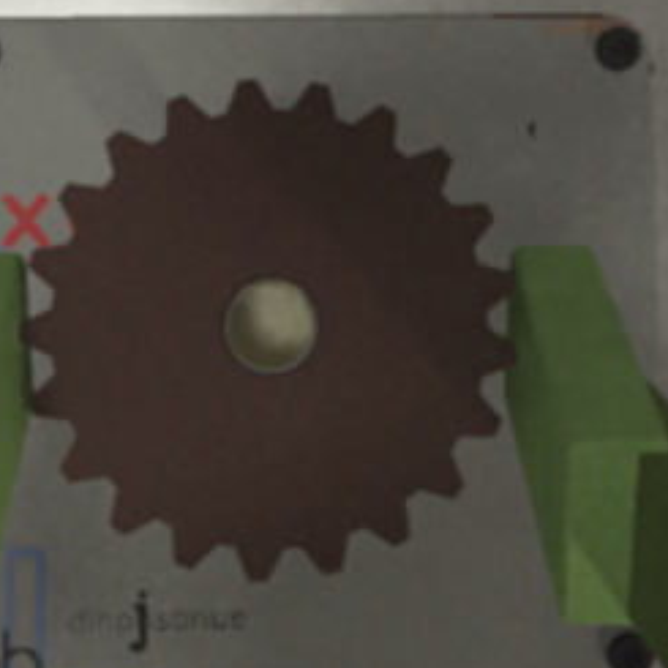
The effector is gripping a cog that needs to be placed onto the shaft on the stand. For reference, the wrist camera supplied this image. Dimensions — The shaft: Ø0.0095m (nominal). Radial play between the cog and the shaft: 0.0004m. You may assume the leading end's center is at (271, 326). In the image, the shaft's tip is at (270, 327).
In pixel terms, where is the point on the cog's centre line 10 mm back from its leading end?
(270, 325)
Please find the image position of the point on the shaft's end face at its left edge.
(229, 327)
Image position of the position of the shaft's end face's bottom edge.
(270, 368)
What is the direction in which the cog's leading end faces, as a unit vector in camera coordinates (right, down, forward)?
[-0.05, 0.13, 0.99]
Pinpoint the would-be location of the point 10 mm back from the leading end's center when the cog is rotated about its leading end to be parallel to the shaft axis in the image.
(271, 332)
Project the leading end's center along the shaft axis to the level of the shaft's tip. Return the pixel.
(271, 320)
